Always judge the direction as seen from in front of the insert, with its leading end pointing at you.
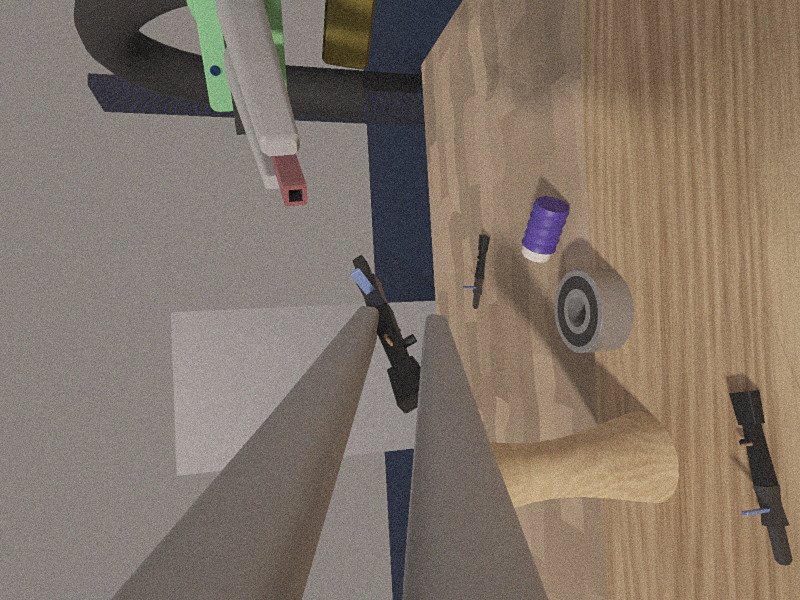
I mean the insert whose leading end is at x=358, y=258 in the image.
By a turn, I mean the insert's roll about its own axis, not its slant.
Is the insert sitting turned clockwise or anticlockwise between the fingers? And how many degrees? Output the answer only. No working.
30 deg clockwise
